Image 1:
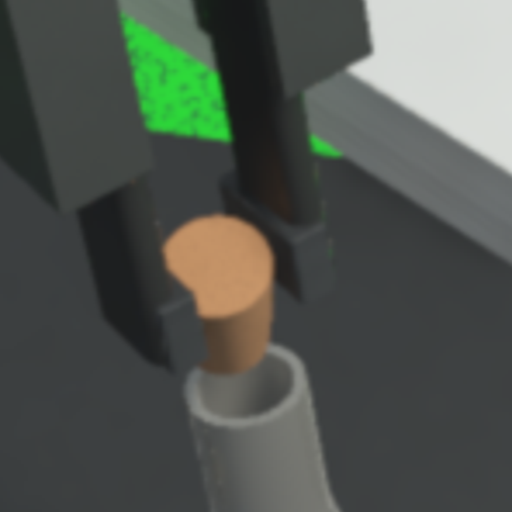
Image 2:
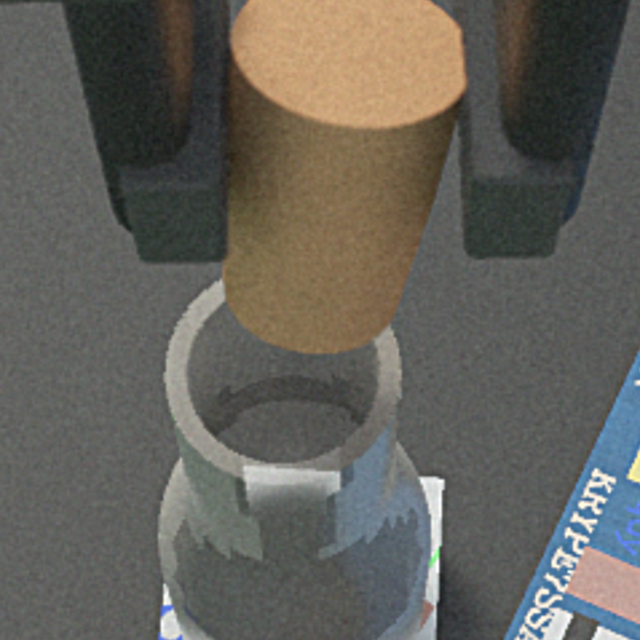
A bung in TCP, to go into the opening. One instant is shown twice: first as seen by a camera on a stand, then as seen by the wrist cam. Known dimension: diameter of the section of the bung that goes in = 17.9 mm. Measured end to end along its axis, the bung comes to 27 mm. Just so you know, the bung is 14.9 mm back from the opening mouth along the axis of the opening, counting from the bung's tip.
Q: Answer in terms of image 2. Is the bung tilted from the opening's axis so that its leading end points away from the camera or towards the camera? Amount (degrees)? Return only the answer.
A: Towards, 22°

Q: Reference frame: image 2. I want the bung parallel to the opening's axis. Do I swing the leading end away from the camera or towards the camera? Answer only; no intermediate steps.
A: Away

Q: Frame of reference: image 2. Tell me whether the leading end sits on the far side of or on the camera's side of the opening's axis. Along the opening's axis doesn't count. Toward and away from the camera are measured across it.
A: Far side

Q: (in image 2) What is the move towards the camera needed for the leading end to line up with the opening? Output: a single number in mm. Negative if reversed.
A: 2.0

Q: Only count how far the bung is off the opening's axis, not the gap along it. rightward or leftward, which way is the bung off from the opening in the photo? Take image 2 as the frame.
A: rightward

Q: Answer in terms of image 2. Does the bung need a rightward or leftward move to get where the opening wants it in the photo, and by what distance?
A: Leftward, 2.9 mm
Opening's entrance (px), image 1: (245,384)
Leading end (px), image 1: (225,336)
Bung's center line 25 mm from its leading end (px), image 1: (216,272)
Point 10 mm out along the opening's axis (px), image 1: (236,343)
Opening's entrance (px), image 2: (283,371)
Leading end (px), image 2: (310,288)
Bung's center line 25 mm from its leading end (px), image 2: (348,69)
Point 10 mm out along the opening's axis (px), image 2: (280,332)
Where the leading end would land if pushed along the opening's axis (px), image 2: (312,349)
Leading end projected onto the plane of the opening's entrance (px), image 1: (238,397)

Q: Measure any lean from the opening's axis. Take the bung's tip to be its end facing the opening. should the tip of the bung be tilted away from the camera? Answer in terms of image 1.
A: no

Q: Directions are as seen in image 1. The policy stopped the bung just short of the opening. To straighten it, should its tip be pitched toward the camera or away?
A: Its tip should be pitched toward the camera.
